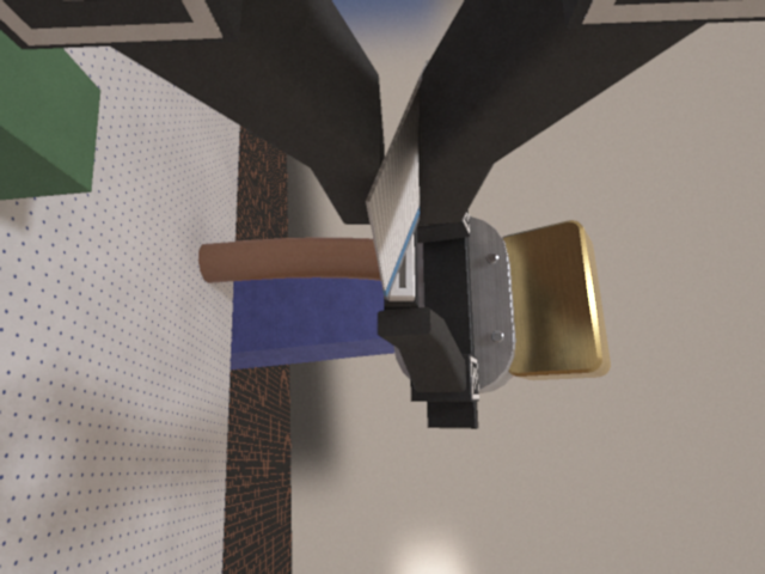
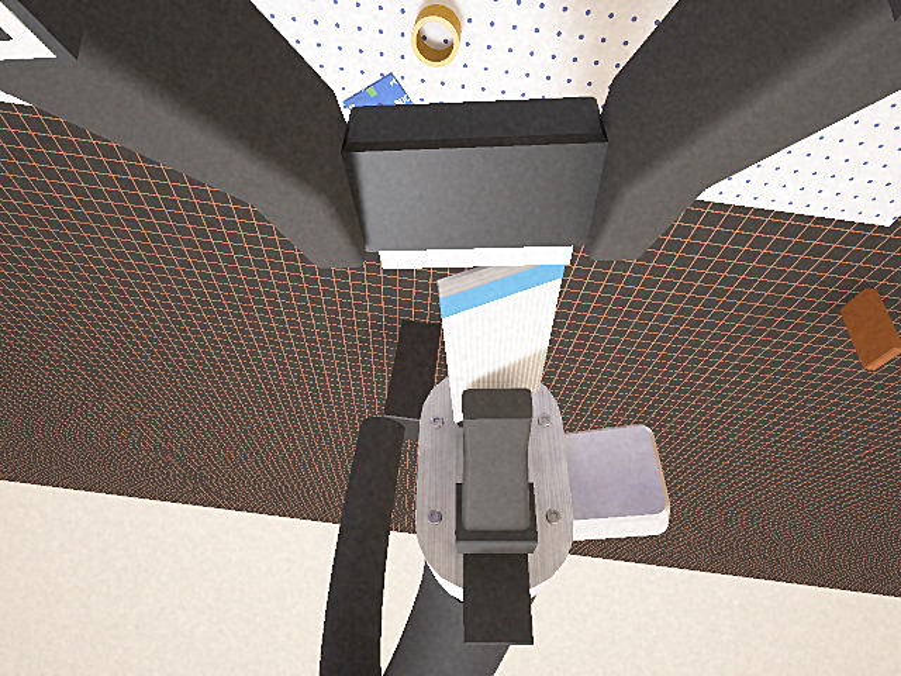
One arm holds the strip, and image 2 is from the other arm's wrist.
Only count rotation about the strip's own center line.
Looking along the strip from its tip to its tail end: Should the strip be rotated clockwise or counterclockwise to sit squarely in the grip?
clockwise
